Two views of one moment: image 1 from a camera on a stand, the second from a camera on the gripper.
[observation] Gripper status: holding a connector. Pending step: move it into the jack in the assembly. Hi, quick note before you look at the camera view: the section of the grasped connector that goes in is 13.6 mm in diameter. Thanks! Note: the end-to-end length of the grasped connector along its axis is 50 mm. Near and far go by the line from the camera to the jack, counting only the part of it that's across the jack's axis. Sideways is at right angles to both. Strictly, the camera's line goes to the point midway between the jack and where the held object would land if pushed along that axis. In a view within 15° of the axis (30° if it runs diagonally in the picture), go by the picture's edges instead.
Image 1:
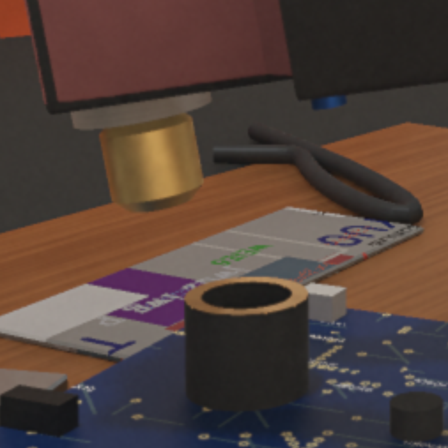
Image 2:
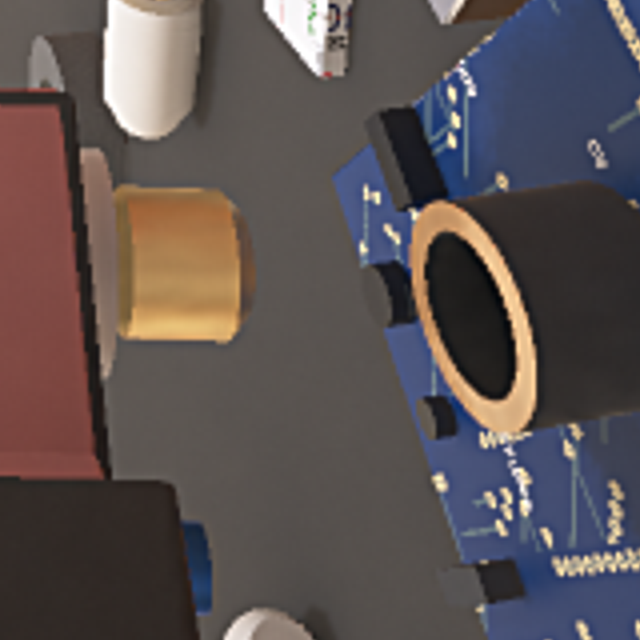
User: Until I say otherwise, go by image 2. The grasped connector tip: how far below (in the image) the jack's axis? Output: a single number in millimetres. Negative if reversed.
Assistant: -7.0
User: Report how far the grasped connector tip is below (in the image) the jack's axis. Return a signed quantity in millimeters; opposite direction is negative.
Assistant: -7.0
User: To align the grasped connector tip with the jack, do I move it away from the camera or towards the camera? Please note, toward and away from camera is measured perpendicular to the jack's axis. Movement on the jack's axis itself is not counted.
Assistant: towards
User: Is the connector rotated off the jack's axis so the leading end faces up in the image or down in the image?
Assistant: down
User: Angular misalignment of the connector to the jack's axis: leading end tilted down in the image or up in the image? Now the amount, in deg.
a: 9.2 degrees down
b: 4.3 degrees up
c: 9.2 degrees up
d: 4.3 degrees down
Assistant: a
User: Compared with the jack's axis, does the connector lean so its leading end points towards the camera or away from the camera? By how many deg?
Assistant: towards, 3.9 degrees
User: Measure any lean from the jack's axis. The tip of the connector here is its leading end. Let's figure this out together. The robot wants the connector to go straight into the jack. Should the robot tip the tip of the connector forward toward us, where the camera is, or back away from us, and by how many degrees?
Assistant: Back away from us, 3.9 degrees.
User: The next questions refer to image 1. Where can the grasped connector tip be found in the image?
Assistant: (160, 203)
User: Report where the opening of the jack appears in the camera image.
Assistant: (246, 295)
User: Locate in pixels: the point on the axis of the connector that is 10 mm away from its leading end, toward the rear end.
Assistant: (148, 139)
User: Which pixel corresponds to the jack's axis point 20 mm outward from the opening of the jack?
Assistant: (245, 169)
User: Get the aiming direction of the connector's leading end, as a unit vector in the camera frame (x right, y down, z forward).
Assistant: [0.16, 0.98, 0.10]
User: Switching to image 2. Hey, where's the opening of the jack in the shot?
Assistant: (468, 313)
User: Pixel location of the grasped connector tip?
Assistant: (241, 264)
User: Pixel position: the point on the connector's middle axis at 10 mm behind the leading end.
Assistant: (140, 261)
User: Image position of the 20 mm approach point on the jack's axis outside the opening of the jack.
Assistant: (259, 348)
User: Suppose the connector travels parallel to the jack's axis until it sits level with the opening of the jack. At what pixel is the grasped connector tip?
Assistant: (390, 241)
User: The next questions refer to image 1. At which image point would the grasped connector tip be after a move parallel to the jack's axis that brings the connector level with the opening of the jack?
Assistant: (162, 306)
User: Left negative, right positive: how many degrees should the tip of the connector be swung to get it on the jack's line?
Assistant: -9.4°
